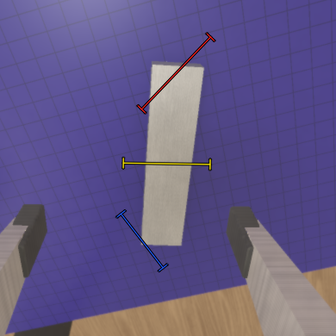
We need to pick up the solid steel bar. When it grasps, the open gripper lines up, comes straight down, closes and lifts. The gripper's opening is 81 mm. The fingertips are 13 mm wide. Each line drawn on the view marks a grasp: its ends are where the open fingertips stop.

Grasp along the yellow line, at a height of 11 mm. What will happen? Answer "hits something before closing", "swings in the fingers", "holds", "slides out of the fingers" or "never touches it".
holds
